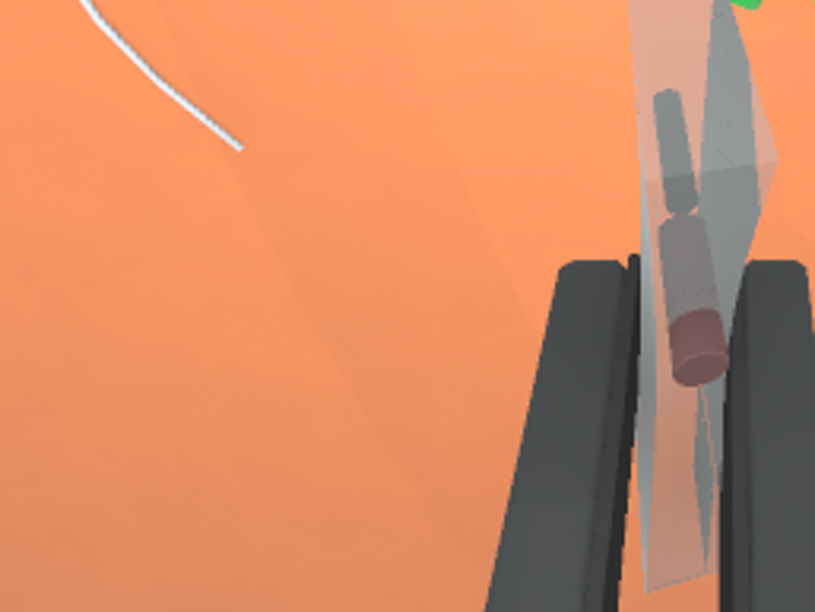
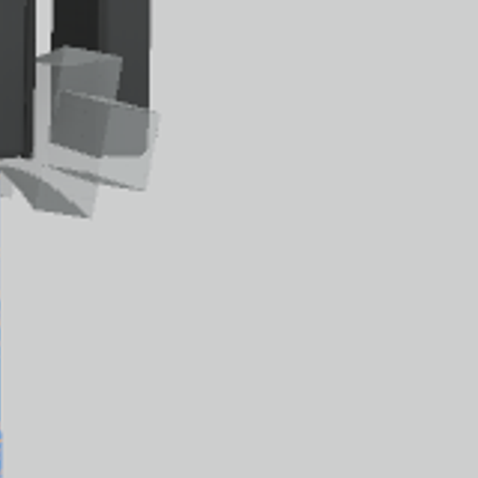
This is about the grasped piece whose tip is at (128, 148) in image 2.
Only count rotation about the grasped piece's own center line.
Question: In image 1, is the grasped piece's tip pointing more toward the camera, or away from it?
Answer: Away
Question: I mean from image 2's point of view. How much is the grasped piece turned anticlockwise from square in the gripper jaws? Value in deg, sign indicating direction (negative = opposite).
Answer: -10.5
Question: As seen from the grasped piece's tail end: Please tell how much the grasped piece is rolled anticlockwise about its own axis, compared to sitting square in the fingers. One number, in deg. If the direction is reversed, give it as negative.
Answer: 10.5
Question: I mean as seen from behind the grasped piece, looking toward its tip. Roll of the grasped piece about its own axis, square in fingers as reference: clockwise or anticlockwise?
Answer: Anticlockwise
